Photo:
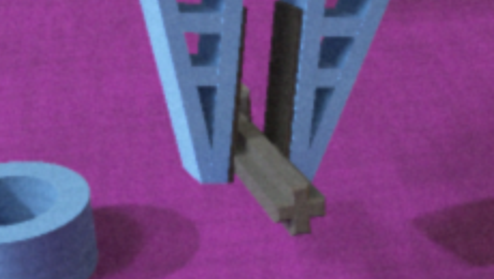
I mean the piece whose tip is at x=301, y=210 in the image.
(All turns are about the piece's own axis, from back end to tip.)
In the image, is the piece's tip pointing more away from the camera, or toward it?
Toward
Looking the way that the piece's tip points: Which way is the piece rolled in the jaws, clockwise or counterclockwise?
Clockwise
